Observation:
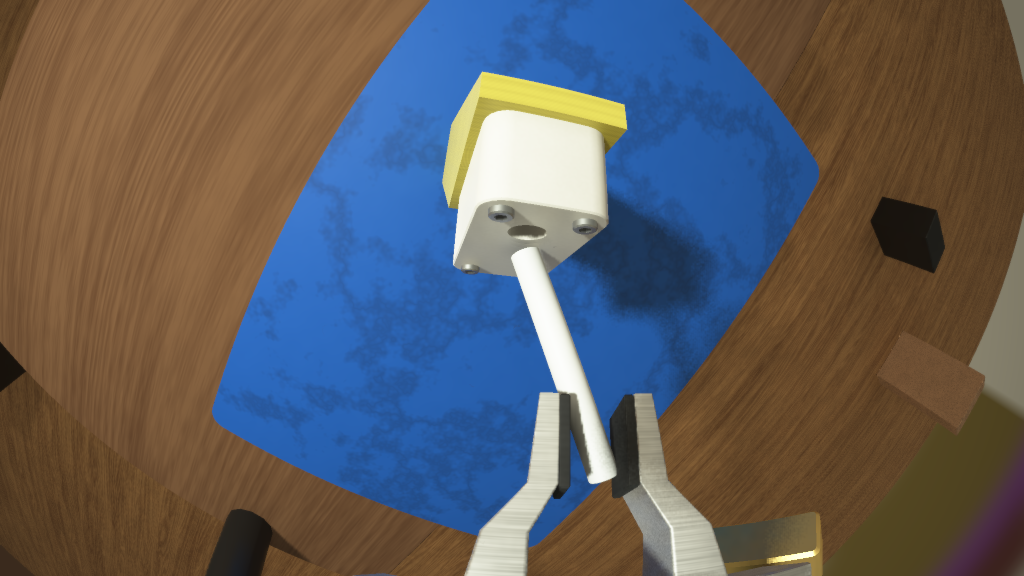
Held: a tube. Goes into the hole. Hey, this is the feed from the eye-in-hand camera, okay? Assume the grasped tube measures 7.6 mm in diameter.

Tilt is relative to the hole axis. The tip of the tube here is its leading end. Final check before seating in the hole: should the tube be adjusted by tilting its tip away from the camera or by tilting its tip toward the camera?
It should be adjusted by tilting its tip 3° toward the camera.
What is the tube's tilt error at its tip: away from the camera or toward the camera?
The tip is off by 3° away from the camera.
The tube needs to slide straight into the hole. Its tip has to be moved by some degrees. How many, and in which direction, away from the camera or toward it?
3 degrees, toward the camera.
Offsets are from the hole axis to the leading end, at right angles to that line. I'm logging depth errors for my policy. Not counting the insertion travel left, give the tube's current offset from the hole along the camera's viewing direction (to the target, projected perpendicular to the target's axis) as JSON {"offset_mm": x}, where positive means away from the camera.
{"offset_mm": 11}
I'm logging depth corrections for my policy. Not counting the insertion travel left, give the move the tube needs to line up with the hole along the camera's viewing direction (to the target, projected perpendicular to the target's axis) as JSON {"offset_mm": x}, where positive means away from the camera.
{"offset_mm": -11}
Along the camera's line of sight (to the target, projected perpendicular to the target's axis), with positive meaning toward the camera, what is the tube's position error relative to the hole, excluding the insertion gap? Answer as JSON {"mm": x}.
{"mm": -11}
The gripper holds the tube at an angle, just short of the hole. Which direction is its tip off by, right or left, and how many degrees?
Left, 21 degrees
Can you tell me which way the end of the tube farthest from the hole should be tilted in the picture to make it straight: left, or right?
Left
